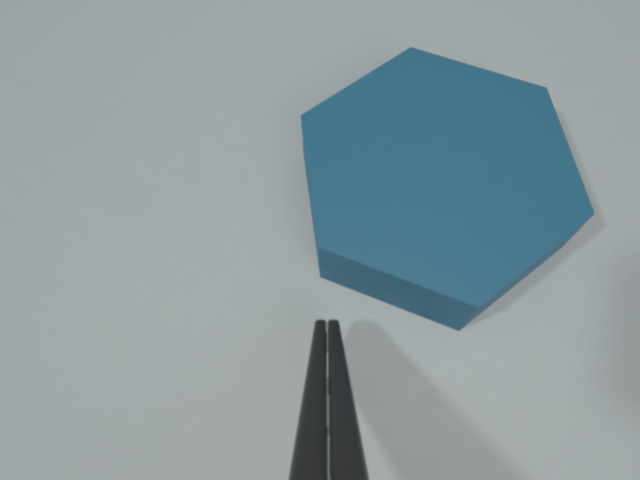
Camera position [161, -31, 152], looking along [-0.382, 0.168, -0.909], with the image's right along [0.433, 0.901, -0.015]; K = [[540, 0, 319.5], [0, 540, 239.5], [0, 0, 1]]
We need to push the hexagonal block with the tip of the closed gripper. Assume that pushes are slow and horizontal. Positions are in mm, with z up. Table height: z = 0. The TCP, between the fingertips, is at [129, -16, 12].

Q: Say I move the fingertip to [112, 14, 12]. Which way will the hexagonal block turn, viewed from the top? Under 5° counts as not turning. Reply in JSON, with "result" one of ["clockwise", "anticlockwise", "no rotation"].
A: {"result": "no rotation"}
